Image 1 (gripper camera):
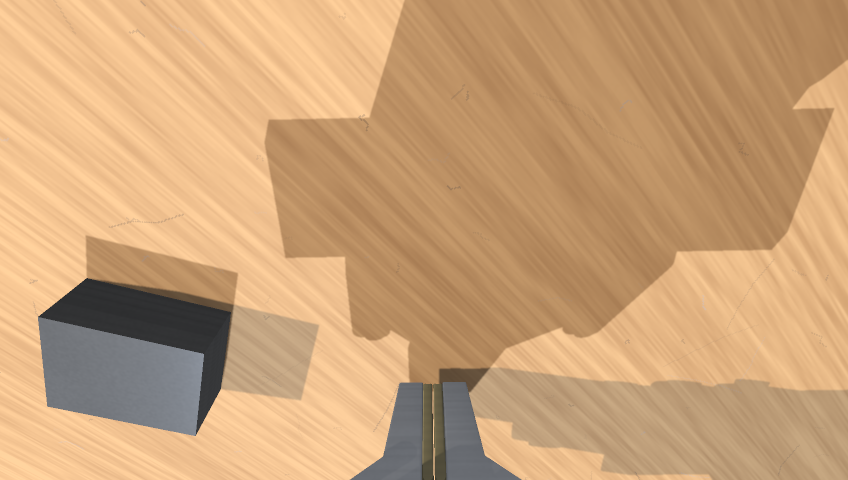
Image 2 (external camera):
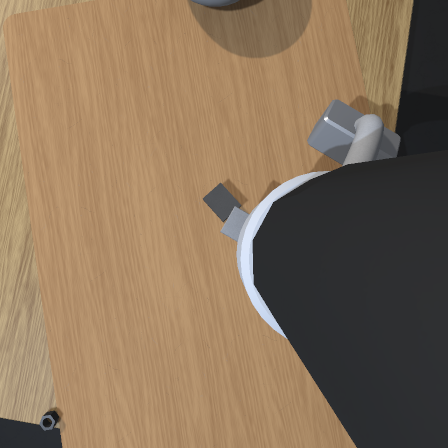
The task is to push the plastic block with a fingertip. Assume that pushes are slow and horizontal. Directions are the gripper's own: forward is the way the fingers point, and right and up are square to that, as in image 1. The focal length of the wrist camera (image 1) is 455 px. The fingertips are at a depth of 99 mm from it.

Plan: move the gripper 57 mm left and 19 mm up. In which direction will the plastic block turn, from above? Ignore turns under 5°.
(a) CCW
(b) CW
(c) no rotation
a
